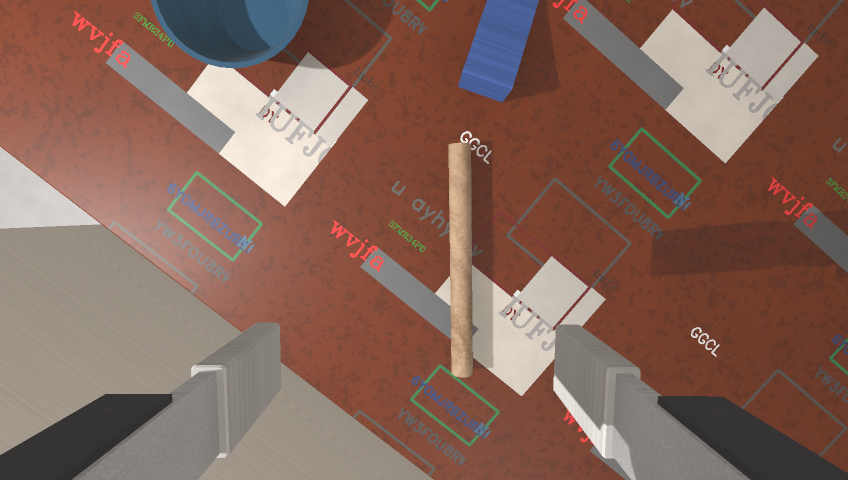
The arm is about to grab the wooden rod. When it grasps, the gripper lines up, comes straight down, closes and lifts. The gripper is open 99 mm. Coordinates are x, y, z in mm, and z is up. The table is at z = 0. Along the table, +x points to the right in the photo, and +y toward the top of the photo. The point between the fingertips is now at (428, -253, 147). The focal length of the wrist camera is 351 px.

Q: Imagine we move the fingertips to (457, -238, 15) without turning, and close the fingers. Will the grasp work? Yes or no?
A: No
